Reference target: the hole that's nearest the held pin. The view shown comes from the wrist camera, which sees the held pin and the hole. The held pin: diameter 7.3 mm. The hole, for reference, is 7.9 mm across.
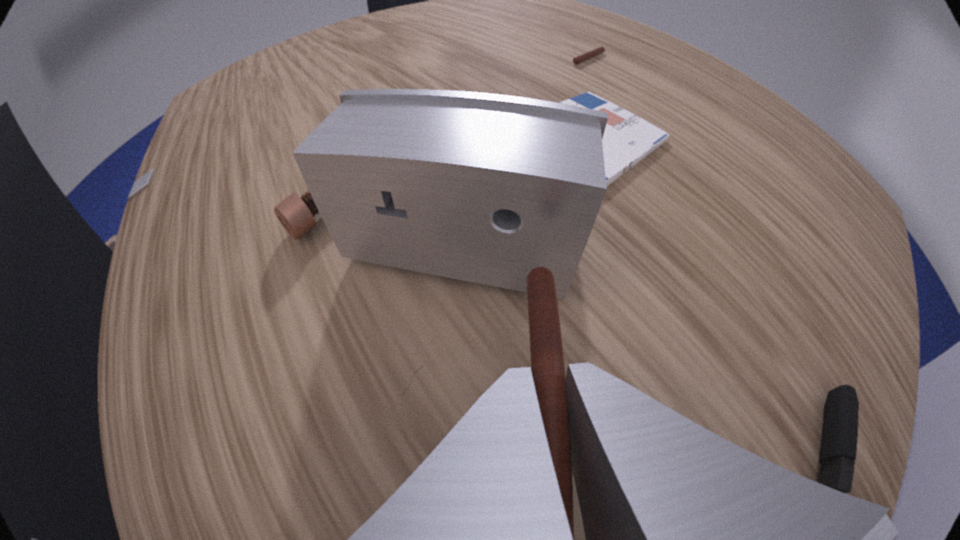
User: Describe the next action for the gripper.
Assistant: Tilt the held pin's tail end 11° left and 4° away from the camera, pivoting on its tip. Shift the held pin 10.8 mm left and 4.2 mm towards the camera. Then slide it straight in.
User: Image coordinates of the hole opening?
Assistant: [506, 221]
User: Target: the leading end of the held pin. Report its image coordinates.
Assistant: [539, 269]
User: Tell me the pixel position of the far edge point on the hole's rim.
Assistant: [505, 231]
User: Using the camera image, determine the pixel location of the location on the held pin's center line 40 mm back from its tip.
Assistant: [551, 428]
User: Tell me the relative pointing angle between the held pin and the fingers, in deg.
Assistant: 31°
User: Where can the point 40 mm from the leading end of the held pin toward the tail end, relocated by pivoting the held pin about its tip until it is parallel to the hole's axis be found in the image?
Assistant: [511, 427]
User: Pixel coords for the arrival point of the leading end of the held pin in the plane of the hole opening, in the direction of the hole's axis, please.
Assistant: [543, 239]
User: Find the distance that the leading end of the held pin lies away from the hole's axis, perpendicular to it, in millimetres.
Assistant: 11.6 mm
